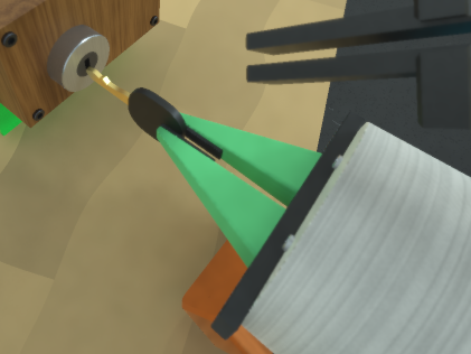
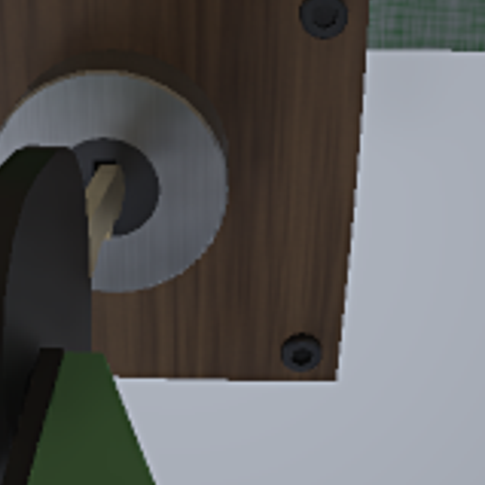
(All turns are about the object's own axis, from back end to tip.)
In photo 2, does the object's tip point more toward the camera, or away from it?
Away

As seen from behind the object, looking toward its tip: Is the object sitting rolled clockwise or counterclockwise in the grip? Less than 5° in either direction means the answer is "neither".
neither
